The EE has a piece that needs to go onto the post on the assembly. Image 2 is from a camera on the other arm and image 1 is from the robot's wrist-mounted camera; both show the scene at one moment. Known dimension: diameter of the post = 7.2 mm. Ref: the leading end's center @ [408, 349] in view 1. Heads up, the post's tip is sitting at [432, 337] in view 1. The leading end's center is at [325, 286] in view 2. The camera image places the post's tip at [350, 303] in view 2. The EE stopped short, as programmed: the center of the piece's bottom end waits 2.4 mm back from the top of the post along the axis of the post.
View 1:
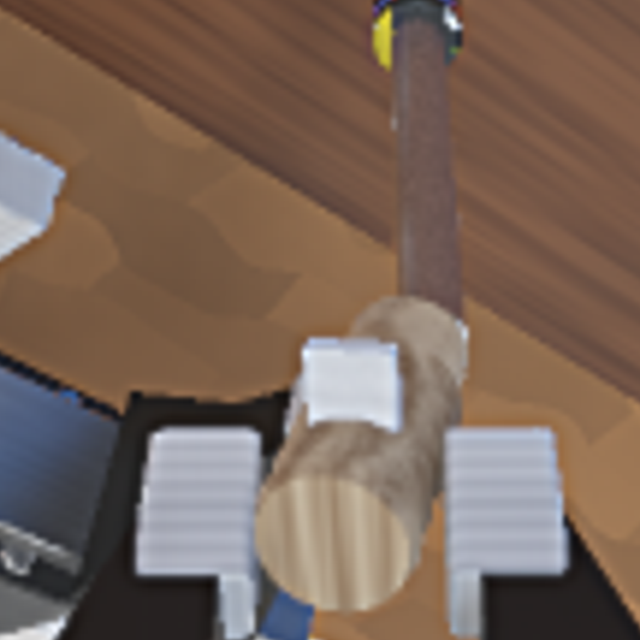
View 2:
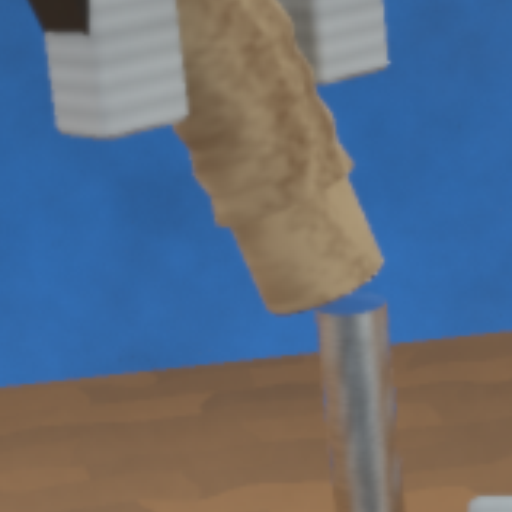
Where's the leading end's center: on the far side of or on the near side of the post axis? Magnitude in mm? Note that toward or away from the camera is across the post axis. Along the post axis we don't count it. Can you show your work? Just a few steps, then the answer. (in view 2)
View 2: leading end at [325, 286], post at [350, 303]
View 1: leading end at [408, 349], post at [432, 337]
Let g be the gap along the axis, d the offset away from view 2's camera, and s the offset to the right in view 2
s ≈ -2.2 mm
In view 2 it looks 1.9 mm out along the axis: 0.95 g + 0.3 d = 1.9
In view 1 it looks 1.1 mm out along the axis: 0.67 g - 0.52 d + 0.53 s = 1.1
Solving: g = 2.4 mm, d = -1.3 mm
Answer: Near side, 1.3 mm

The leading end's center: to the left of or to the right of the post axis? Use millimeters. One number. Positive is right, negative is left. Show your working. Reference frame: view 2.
Leading end at [325, 286], post at [350, 303]
Gap along the axis ≈ 2.4 mm
Pushed straight on, it lands at [328, 309]
Its miss has a component of 22.7 px left
Scale that way ≈ 10.16 px/mm
Offset = 22.7 / 10.16 = 2.2 mm
Answer: -2.2

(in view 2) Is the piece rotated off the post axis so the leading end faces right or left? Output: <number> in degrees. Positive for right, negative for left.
18

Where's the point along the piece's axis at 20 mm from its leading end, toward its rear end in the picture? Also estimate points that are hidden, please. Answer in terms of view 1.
[365, 458]

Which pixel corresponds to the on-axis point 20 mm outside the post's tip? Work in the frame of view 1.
[440, 483]

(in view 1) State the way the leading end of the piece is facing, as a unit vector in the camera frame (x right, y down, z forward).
[0.24, -0.35, 0.91]

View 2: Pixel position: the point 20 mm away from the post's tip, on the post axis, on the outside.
[331, 105]

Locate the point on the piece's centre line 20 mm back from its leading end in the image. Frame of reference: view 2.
[244, 101]

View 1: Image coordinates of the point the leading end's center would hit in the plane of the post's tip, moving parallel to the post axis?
[408, 333]
